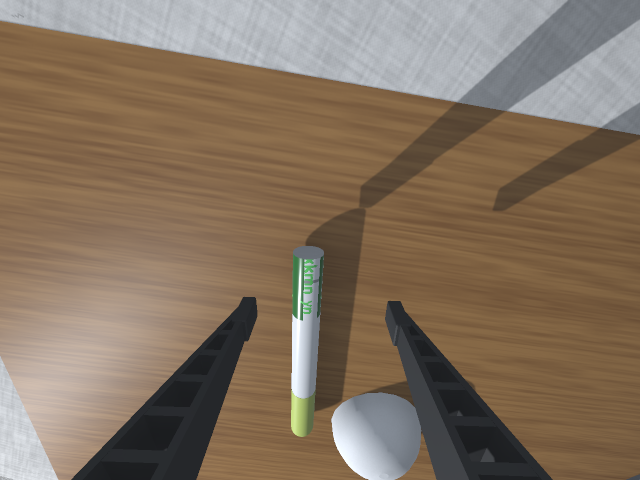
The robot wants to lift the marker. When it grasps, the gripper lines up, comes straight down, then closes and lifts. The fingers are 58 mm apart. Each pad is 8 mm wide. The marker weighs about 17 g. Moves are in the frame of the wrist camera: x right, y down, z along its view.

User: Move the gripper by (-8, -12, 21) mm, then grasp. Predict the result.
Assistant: It's held firmly, and lifts cleanly.

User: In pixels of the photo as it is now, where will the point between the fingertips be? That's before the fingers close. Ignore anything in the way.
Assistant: (306, 275)
